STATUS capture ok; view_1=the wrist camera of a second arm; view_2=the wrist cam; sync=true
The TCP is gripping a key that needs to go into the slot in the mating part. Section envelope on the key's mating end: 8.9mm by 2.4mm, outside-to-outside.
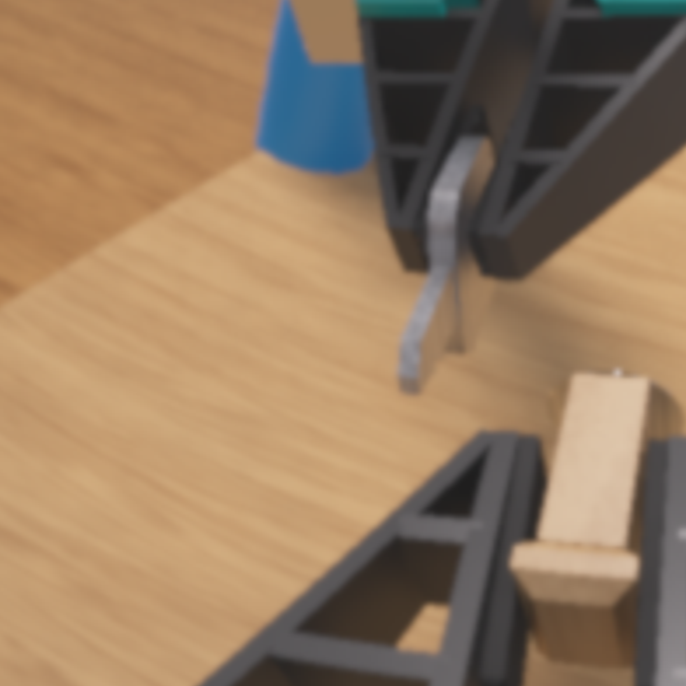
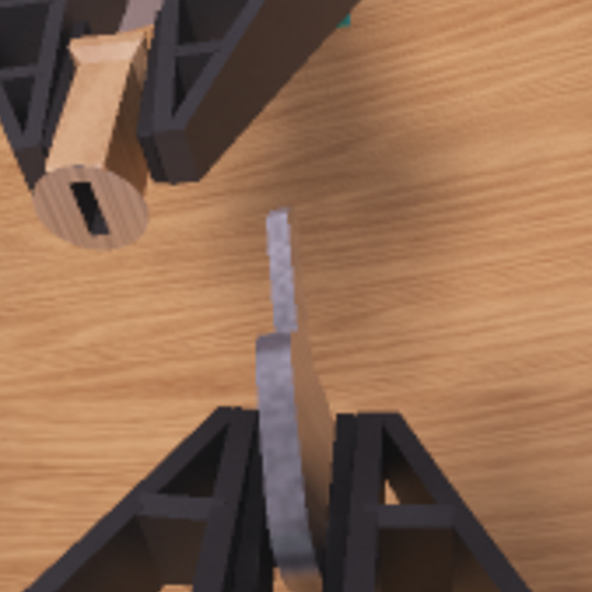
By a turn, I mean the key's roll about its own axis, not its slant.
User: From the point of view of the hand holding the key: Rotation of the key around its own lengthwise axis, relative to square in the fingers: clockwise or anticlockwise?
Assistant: anticlockwise
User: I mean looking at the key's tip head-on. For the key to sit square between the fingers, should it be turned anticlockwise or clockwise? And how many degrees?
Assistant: 5° anticlockwise
